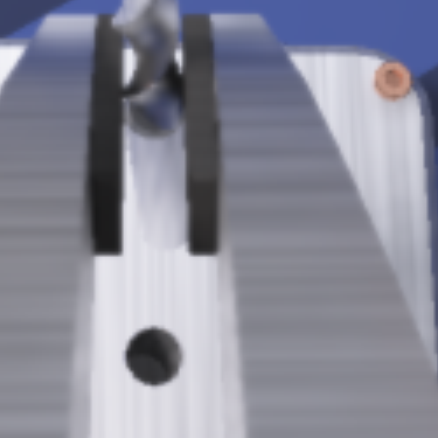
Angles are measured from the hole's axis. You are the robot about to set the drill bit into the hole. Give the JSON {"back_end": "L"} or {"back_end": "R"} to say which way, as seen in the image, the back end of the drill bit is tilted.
{"back_end": "L"}
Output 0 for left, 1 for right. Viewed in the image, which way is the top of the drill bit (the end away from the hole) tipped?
0
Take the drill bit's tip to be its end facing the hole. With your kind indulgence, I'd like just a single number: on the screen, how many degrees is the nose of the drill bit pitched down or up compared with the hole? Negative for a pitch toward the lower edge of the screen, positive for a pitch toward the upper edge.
-5.7°
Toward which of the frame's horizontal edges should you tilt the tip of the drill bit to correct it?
Toward the top edge
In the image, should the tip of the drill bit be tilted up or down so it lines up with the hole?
up
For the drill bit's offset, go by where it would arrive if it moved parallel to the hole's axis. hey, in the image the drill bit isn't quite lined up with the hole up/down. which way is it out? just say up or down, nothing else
up
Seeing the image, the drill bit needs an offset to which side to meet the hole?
The right
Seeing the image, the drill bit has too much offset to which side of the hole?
The left
